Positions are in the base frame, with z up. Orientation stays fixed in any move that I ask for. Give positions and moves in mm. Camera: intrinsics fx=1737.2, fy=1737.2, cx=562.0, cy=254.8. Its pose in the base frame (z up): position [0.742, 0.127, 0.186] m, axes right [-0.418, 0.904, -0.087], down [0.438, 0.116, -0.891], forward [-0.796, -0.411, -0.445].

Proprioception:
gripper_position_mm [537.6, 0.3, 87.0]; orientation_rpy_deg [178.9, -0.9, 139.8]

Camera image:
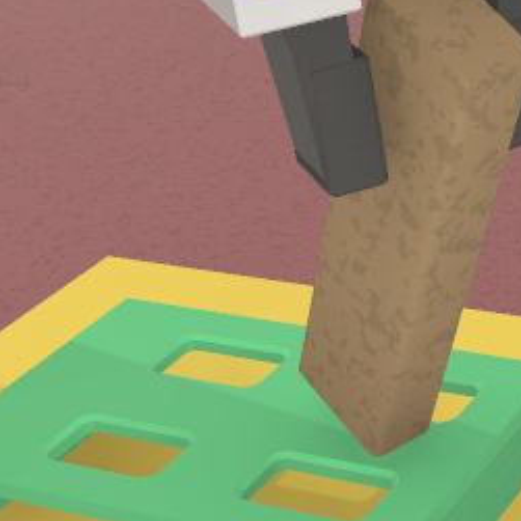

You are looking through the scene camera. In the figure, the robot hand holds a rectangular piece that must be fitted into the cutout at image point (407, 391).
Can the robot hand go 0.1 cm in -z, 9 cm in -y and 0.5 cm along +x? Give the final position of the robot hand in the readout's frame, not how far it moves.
[542.6, -89.7, 86.0]

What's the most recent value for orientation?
[178.9, -0.9, 139.8]
